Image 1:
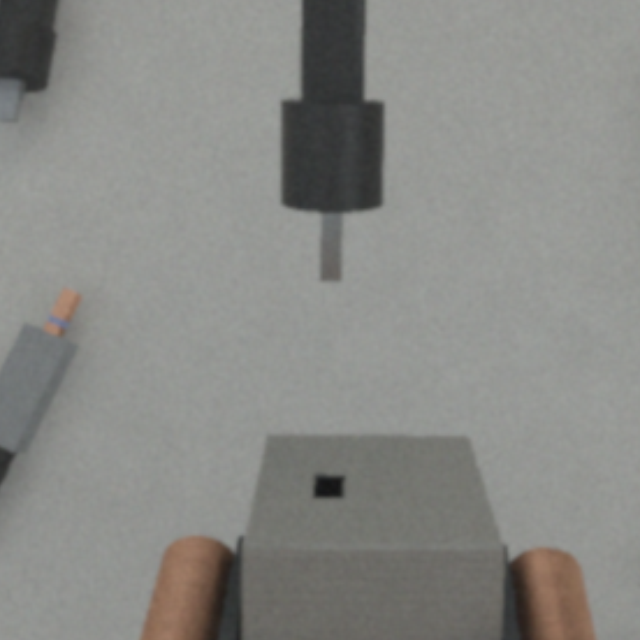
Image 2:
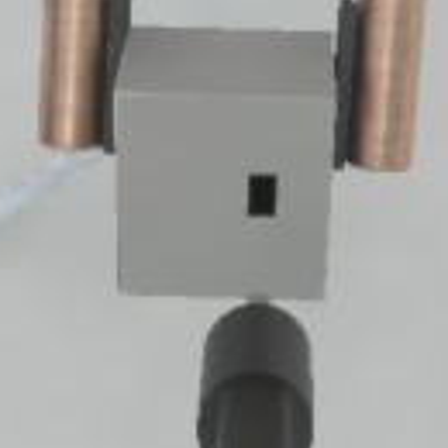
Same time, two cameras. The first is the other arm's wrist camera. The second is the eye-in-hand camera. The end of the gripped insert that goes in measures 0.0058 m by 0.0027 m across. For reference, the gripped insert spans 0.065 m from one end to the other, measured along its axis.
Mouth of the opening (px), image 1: (329, 486)
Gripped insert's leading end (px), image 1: (331, 276)
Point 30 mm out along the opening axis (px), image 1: (331, 265)
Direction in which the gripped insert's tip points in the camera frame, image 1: [-0.02, 0.99, 0.14]
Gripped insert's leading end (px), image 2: (258, 312)
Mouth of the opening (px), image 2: (262, 195)
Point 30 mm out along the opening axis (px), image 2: (258, 319)
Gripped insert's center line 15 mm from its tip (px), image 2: (256, 388)
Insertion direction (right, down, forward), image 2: [0.03, -0.46, 0.89]
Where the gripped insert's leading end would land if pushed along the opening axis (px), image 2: (262, 195)
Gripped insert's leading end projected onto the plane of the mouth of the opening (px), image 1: (329, 486)

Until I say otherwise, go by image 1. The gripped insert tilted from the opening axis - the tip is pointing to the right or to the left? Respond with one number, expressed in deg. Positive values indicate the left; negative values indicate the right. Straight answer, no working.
0

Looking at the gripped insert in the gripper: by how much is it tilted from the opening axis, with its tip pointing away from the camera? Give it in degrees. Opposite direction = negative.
0

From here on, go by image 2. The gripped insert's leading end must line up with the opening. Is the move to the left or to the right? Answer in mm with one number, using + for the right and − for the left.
0.0

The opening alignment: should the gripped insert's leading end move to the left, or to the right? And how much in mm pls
0.0 mm
